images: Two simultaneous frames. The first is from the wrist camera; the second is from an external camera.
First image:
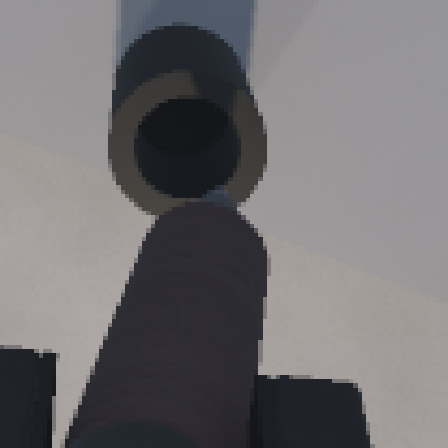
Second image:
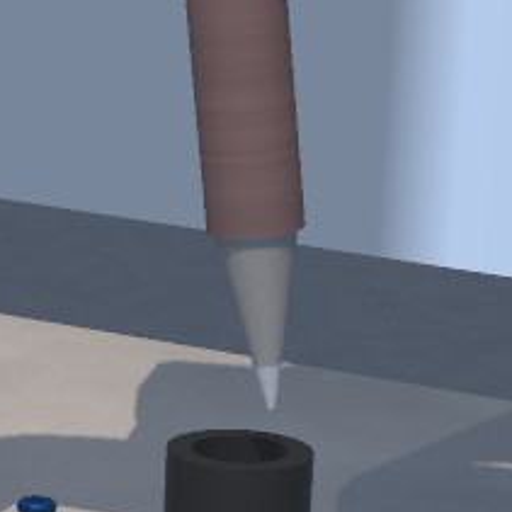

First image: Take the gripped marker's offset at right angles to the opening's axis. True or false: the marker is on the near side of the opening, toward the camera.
False

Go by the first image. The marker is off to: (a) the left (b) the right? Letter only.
b

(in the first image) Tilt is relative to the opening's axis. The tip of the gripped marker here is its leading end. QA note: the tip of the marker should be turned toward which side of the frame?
Left

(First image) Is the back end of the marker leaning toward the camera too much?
Yes
